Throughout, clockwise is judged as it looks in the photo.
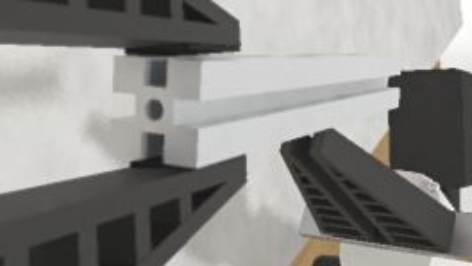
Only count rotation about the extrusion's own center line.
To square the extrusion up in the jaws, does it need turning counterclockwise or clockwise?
counterclockwise

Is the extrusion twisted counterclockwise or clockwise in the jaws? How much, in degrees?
clockwise, 7°
